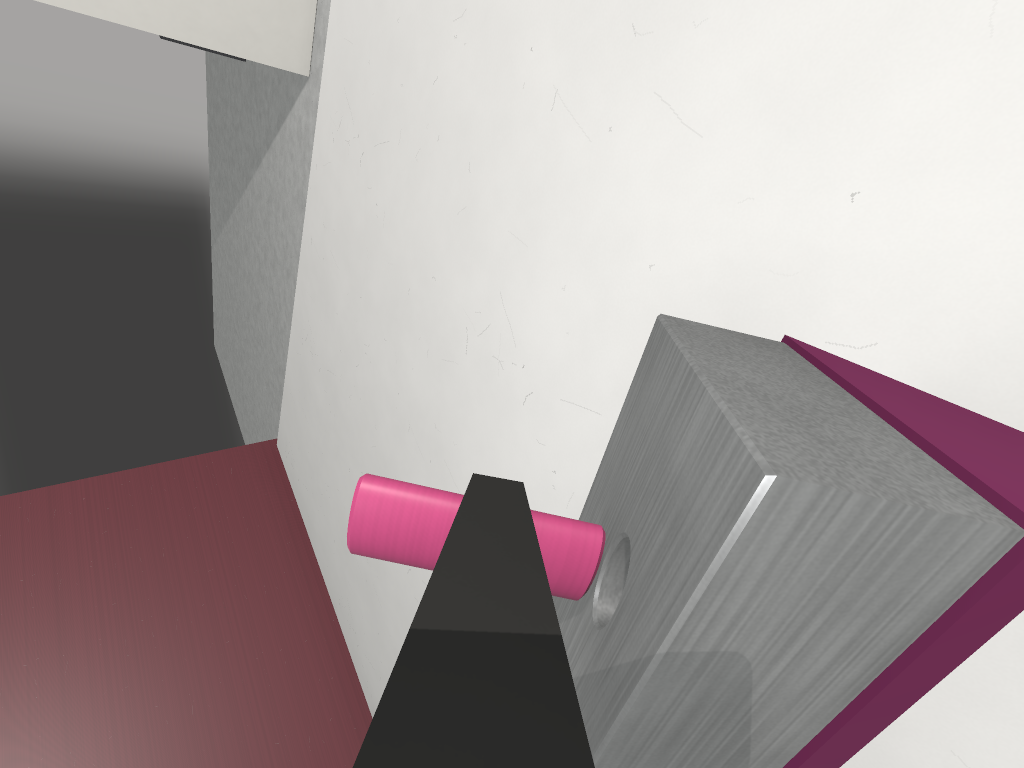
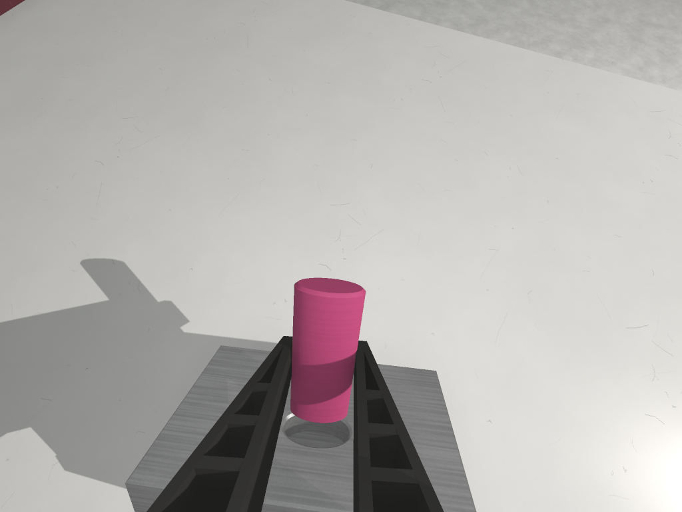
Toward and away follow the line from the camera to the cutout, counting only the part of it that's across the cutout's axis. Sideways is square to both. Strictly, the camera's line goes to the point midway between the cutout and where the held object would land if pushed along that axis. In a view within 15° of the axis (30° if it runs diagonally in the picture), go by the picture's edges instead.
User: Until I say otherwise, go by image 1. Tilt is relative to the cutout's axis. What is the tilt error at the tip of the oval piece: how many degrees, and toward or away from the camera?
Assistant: 2° away from the camera

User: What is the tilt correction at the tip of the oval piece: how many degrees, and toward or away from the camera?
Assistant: 2° toward the camera

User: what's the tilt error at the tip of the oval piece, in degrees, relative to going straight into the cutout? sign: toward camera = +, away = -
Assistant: -2°

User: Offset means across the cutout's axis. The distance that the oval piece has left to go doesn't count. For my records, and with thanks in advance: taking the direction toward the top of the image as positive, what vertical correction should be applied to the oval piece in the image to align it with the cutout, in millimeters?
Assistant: -3.4 mm

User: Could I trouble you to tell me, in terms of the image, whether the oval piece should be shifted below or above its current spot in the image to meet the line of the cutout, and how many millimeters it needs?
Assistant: Below, 3.4 mm

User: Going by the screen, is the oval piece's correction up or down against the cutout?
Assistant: The correction is down on the screen.

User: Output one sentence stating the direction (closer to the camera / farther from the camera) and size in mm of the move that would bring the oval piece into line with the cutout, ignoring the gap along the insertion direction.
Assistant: Move it 3.0 mm closer to the camera.

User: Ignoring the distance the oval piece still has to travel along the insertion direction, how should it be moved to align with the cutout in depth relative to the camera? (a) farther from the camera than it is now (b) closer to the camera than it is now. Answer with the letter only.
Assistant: b

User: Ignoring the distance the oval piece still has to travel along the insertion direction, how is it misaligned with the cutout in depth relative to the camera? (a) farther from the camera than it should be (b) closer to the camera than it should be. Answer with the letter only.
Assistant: a
